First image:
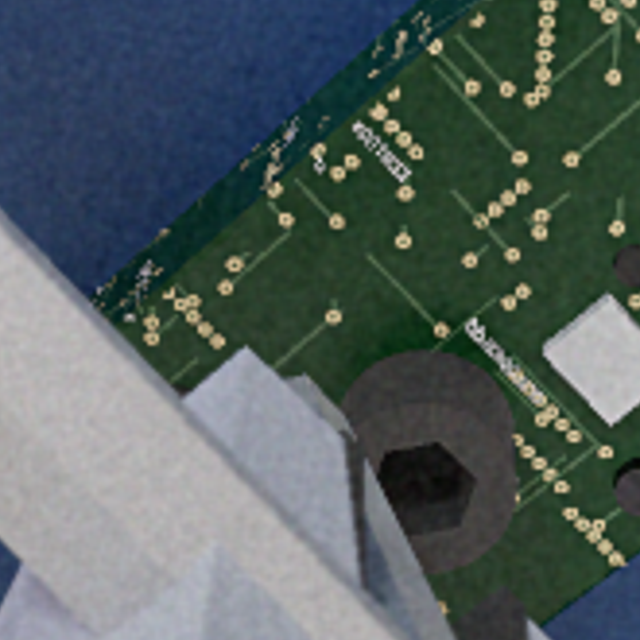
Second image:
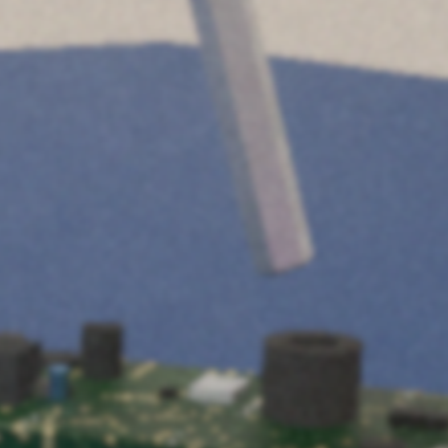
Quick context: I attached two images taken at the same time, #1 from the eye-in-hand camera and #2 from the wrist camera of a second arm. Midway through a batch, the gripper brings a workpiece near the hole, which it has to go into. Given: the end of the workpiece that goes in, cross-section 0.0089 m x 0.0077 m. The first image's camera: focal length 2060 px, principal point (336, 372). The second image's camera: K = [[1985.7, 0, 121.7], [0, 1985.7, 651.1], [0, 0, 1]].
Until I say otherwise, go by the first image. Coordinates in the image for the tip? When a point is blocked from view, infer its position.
(287, 429)
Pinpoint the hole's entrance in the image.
(422, 490)
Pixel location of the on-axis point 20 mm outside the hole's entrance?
(417, 607)
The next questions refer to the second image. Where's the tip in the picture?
(285, 267)
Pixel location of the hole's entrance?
(313, 341)
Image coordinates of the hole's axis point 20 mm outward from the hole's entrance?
(320, 211)
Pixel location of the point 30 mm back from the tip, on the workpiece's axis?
(235, 62)
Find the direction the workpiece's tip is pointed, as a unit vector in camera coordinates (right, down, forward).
[0.26, 0.90, 0.35]
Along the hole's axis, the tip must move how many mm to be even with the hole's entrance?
14.2 mm
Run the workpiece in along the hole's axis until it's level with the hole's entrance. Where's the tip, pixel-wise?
(280, 361)
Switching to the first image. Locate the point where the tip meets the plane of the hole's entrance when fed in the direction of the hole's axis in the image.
(301, 358)
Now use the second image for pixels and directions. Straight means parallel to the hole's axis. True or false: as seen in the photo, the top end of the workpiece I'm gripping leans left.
True
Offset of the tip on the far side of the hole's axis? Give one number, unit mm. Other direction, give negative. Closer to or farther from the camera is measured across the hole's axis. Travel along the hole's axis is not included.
-14.5
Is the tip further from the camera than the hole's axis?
no
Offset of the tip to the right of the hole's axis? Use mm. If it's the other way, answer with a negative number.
-4.8
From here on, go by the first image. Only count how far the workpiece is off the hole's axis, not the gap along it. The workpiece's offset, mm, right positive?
-11.1 mm
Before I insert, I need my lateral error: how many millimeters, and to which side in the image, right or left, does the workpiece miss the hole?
11.1 mm, left
